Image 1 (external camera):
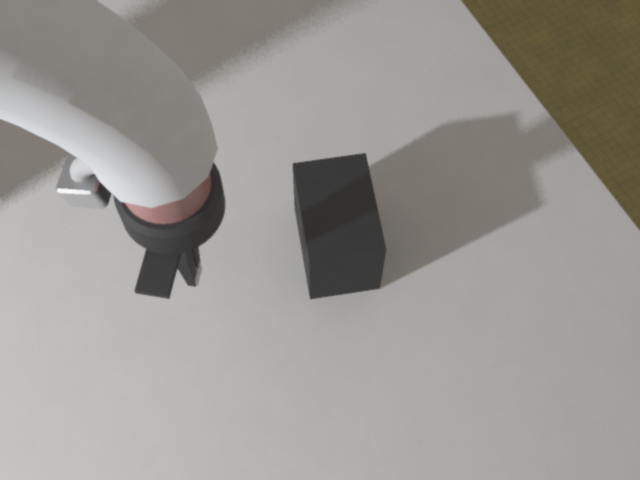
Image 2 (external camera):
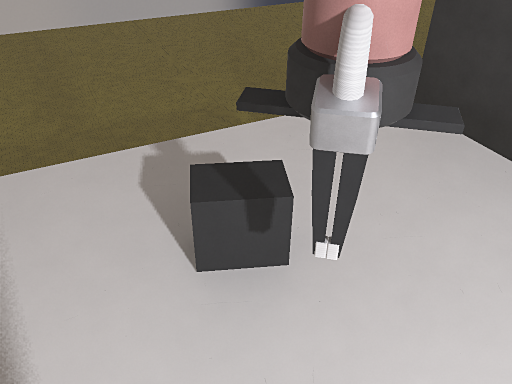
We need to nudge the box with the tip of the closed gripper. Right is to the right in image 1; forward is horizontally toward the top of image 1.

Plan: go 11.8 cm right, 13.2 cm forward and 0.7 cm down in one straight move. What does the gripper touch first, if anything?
Nothing
